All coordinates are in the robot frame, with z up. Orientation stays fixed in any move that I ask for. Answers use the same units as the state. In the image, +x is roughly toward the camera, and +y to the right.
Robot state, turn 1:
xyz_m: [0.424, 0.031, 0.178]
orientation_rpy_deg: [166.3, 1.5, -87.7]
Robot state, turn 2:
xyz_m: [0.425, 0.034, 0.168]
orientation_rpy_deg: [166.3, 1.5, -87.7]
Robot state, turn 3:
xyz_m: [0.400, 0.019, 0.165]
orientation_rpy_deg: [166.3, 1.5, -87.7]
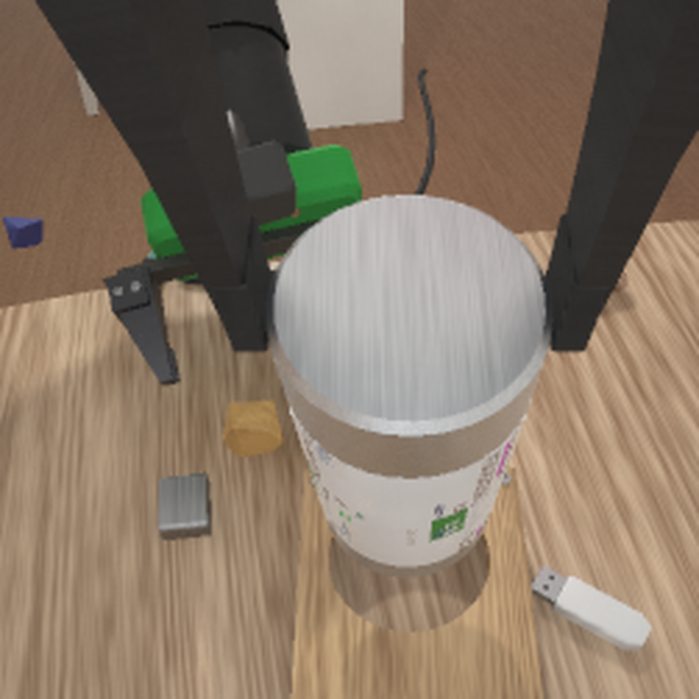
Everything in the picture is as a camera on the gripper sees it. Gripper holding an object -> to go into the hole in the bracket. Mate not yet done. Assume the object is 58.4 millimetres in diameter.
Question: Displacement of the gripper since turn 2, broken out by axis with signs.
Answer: [-0.025, -0.015, -0.003]
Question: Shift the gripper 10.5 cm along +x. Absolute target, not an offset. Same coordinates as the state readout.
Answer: [0.505, 0.019, 0.165]
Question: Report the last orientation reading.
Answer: [166.3, 1.5, -87.7]
